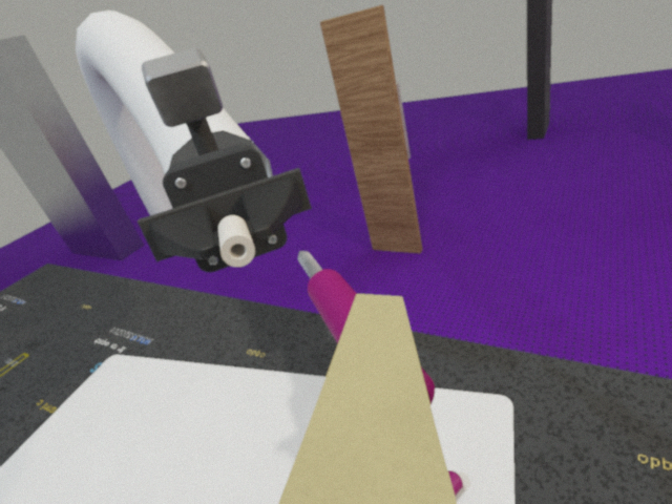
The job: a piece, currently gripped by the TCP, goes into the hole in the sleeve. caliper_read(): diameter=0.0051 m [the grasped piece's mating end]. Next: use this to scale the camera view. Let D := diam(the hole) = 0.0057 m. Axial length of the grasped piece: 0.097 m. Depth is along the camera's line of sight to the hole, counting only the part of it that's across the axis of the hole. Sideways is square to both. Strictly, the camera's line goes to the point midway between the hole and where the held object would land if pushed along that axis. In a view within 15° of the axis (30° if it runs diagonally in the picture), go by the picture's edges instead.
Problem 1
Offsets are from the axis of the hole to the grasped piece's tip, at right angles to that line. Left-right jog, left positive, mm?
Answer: 21.6 mm
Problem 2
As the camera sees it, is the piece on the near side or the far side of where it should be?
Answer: the far side
